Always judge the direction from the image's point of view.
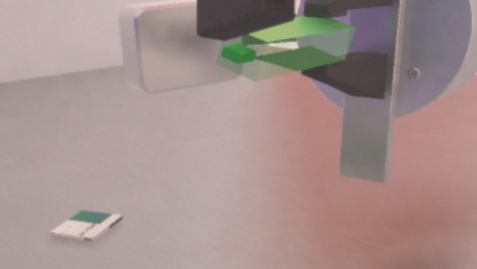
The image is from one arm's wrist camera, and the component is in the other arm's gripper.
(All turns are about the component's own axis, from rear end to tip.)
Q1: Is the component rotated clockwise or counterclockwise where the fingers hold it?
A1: Clockwise
